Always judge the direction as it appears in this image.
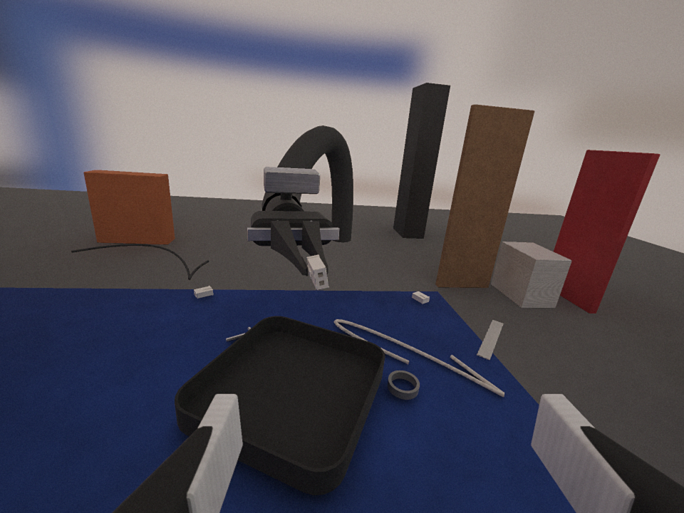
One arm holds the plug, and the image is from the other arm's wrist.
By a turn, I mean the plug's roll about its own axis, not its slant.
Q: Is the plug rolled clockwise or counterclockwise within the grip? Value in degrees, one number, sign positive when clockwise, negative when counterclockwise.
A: -11.4
